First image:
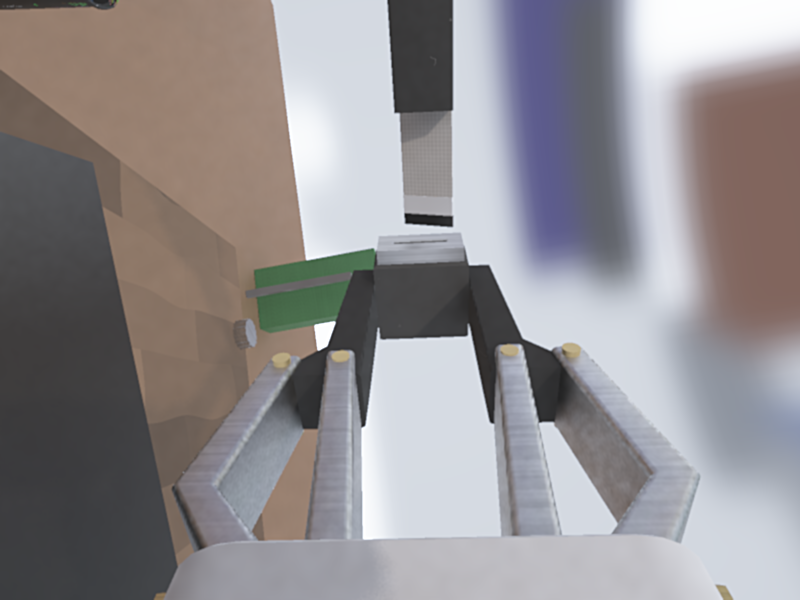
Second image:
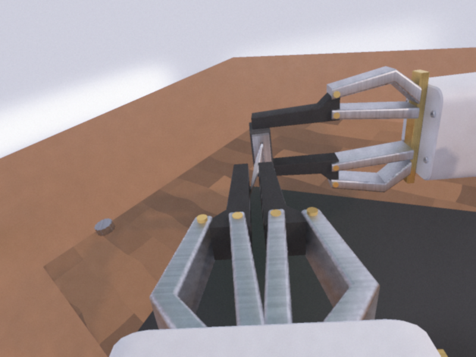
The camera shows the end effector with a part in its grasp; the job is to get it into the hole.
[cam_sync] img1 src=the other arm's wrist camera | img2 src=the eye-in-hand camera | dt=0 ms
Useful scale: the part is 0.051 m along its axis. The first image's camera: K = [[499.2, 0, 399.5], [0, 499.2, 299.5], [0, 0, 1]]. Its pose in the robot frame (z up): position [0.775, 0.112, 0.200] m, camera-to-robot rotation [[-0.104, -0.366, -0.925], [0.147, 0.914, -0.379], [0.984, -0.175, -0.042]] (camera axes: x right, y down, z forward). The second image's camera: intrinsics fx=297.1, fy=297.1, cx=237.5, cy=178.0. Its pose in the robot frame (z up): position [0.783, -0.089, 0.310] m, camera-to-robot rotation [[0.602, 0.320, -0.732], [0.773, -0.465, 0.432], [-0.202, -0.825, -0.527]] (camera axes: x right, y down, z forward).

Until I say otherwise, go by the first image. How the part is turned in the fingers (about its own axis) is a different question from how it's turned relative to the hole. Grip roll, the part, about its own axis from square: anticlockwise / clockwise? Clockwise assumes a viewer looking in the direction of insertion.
Clockwise
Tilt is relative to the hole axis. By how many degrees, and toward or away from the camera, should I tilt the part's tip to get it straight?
6.2 degrees, away from the camera.
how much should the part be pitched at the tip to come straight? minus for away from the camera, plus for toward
-6.2°
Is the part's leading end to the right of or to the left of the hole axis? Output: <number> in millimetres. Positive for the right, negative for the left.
3.1
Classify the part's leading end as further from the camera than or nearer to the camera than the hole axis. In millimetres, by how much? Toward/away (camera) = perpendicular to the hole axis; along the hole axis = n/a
2.6 mm further
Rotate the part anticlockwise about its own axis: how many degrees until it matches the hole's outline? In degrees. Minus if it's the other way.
23.4
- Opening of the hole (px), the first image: [419, 241]
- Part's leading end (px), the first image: [428, 225]
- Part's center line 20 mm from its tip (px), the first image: [426, 165]
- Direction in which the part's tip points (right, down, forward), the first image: [0.05, 0.91, 0.41]
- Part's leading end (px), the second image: [258, 152]
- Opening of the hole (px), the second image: [262, 154]
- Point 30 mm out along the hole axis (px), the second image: [265, 170]
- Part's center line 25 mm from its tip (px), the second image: [256, 166]
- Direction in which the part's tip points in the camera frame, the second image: [0.12, -0.45, 0.89]
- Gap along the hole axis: 4.6 mm
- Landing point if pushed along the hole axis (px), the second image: [258, 150]
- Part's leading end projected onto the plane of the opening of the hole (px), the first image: [429, 238]
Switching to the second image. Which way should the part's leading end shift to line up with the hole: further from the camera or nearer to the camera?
Further
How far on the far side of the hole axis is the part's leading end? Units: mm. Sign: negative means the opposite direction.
-3.3
